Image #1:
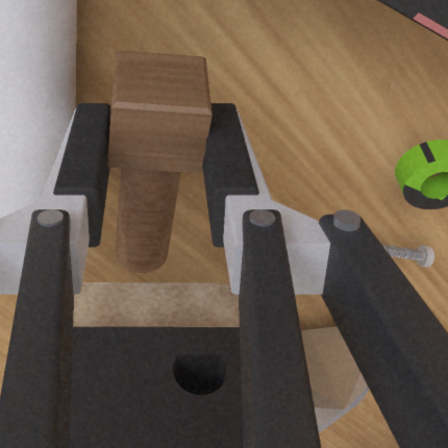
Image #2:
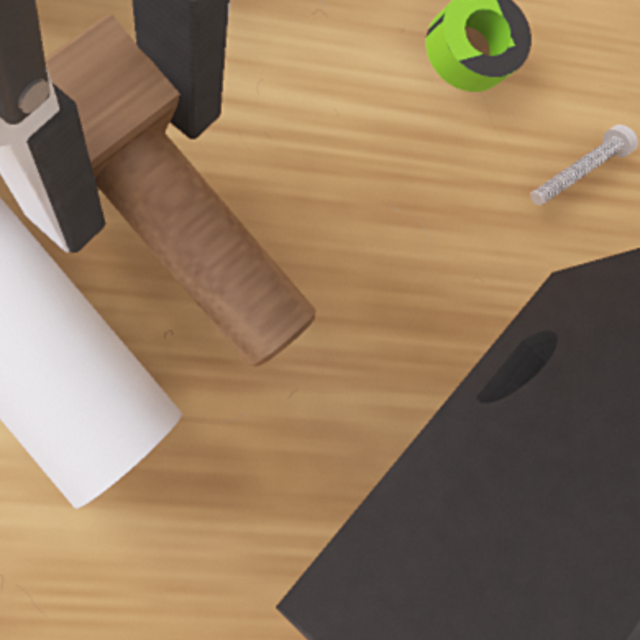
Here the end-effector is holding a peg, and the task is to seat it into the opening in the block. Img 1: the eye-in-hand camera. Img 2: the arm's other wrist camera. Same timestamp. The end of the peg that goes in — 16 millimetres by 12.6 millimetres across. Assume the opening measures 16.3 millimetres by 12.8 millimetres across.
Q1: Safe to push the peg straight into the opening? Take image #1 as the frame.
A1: No. Swing the peg's rear end 5° left, pivoting on its leading end. Shift the peg 19 mm right and 22 mm to the near side. Then push it straight in.
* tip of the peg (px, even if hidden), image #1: [141, 253]
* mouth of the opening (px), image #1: [199, 369]
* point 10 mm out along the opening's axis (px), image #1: [201, 351]
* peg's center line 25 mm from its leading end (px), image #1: [147, 196]
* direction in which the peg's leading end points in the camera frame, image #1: [-0.09, 0.75, 0.65]
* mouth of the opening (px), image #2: [515, 366]
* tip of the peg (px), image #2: [285, 341]
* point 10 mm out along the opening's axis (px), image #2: [471, 323]
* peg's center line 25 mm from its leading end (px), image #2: [197, 238]
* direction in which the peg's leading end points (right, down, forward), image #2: [0.65, 0.76, -0.02]
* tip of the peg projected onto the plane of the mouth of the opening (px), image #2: [388, 443]
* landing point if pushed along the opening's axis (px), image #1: [142, 304]

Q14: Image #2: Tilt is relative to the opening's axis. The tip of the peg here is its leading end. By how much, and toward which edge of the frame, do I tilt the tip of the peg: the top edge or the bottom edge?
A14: 5° toward the top edge

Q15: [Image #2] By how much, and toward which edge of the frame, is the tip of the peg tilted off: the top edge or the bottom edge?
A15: 5° toward the bottom edge
